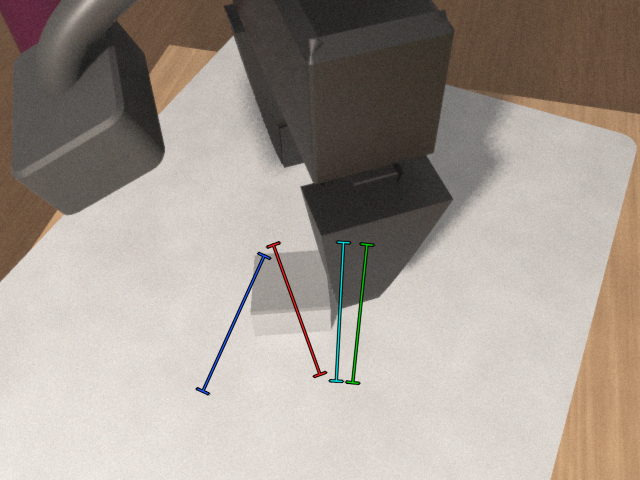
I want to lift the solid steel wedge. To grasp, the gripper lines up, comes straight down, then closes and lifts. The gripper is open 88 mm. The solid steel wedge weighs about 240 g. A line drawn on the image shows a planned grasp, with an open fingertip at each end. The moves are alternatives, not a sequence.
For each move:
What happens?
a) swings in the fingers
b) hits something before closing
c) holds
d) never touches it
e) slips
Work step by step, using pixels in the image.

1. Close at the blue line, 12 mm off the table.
Open fingertips: (202, 391) and (264, 255)
Way in: clear.
The fingers overlap it by 9 mm from their tips.
They meet a corner or a slope.
That's too steep for friction to hold.
Answer: e

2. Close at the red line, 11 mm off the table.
Open fingertips: (273, 244) and (320, 374)
Way in: clear.
The fingers overlap it by 12 mm from their tips.
They meet a corner or a slope.
That's too steep for friction to hold.
Answer: e
